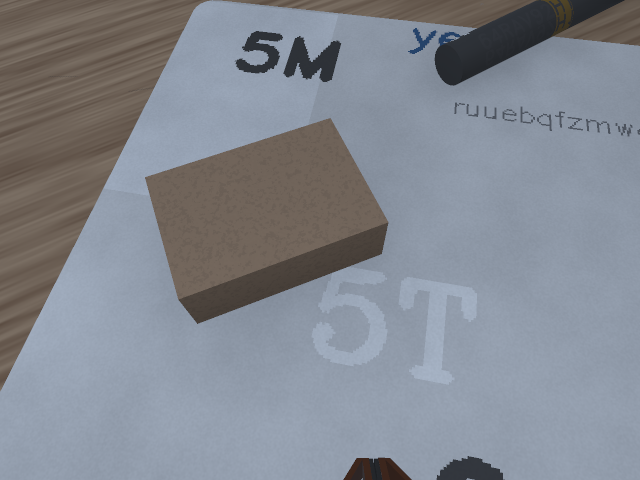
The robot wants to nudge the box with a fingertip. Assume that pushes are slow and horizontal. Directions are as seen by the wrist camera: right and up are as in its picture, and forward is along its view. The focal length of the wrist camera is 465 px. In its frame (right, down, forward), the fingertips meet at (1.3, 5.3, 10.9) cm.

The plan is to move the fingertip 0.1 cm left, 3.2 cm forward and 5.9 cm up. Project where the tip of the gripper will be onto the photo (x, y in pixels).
(357, 220)

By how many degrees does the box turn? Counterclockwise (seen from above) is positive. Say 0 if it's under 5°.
14

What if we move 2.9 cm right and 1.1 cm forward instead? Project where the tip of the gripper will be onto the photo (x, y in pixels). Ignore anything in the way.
(481, 446)
